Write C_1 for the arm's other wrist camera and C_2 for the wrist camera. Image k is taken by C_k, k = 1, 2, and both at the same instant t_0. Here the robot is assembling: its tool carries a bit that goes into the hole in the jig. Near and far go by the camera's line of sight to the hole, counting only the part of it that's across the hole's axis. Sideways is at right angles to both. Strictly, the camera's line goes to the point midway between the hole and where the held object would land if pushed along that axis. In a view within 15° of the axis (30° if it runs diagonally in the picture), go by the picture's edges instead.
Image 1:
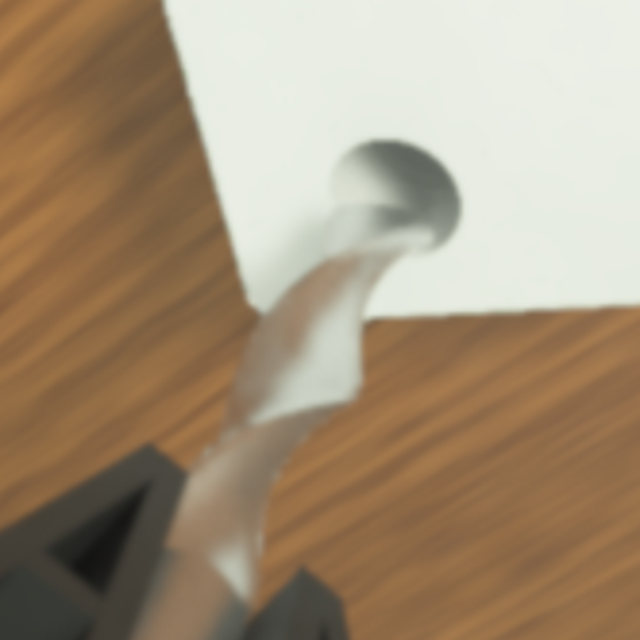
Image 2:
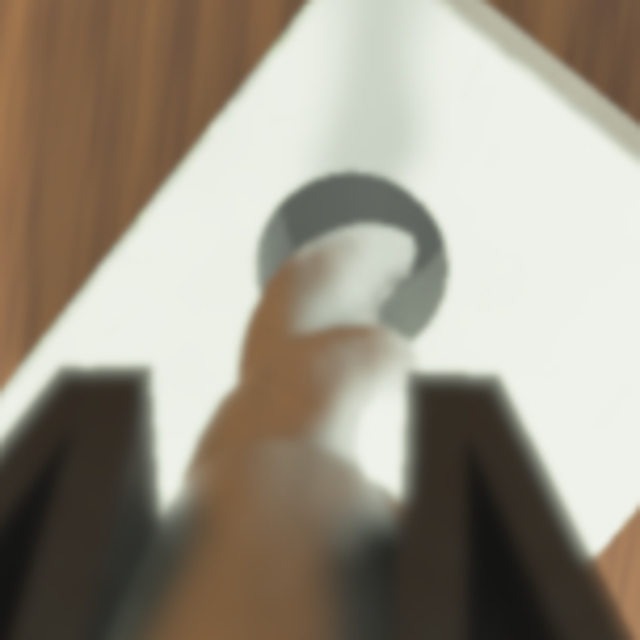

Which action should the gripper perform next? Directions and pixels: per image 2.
It's lined up and straight, so push it straight in.
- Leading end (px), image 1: (381, 225)
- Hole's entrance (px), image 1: (395, 199)
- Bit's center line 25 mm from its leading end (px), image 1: (300, 374)
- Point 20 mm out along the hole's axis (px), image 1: (335, 310)
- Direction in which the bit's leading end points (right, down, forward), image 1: [0.17, -0.42, 0.89]
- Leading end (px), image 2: (347, 283)
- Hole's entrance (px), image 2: (351, 268)
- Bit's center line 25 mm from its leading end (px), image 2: (323, 381)
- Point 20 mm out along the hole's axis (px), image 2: (334, 337)
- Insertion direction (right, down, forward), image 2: [0.04, -0.17, 0.98]
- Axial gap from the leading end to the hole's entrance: 0.0050 m
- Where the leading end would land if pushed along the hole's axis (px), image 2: (351, 268)
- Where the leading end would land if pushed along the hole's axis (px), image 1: (395, 199)
